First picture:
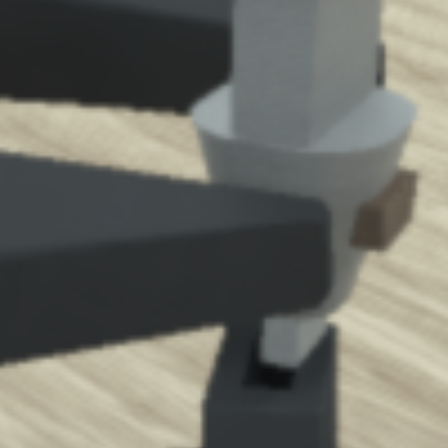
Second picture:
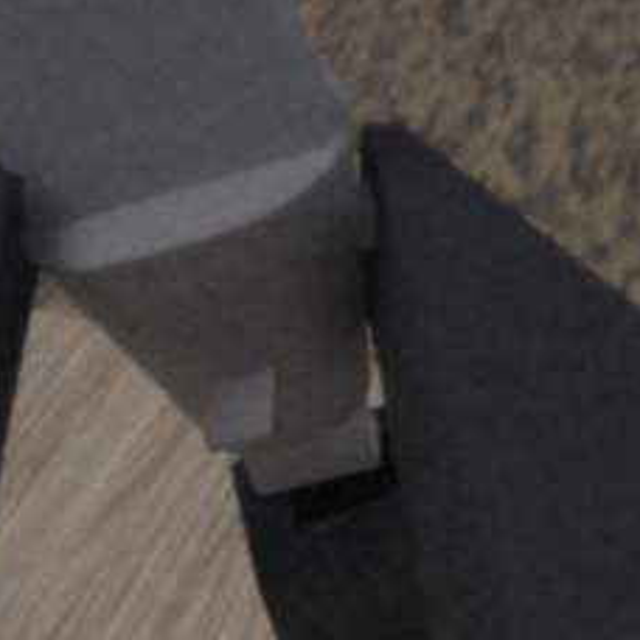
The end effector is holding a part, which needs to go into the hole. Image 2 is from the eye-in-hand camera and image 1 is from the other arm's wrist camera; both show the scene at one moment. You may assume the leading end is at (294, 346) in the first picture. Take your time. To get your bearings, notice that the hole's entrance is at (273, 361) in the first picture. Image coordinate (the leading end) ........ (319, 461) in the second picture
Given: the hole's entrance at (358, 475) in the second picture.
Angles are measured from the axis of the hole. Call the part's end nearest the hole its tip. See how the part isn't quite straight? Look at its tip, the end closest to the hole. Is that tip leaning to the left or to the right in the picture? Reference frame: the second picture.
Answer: Right
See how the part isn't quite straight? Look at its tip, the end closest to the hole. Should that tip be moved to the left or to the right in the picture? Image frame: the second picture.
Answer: Left
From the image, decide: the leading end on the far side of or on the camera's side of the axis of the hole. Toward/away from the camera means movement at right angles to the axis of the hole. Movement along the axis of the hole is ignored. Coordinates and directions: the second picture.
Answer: Far side
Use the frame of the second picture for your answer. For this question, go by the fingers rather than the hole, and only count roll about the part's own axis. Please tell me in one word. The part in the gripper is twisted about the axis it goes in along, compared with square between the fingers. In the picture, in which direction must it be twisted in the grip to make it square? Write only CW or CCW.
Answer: CCW
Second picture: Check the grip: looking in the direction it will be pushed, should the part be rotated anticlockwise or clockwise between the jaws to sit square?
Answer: It should be rotated anticlockwise between the jaws.
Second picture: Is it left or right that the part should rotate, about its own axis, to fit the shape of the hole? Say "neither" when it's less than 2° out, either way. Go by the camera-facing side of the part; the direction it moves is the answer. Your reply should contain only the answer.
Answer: Right
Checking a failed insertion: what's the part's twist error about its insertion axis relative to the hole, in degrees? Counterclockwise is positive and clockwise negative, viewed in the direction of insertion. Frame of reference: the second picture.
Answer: -14°
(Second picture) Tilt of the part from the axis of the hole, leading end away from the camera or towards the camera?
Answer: Towards
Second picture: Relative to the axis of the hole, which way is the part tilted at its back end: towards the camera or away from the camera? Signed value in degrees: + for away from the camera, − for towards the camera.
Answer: 3
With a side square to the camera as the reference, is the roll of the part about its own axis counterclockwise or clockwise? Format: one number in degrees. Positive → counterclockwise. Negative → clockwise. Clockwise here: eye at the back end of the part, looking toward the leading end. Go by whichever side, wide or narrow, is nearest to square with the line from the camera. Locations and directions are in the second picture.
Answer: -18
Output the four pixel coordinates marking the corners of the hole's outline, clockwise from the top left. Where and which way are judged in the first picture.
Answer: (255, 334), (303, 336), (291, 389), (241, 387)
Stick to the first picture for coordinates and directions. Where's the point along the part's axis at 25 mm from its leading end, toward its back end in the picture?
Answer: (309, 73)
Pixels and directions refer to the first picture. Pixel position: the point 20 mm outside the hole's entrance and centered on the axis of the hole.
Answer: (270, 150)
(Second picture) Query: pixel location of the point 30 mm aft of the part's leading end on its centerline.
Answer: (131, 35)
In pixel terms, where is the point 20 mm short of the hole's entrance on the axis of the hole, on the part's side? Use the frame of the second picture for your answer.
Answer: (262, 194)
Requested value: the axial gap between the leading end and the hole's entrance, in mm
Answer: 0.4 mm
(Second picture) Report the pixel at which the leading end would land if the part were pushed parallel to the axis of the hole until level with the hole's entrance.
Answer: (321, 467)
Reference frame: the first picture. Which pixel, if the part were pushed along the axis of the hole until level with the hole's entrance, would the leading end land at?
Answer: (294, 350)
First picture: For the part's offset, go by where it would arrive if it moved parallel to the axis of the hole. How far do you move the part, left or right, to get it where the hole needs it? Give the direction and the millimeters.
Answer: 1.9 mm left
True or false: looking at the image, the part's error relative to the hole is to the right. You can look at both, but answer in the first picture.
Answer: True
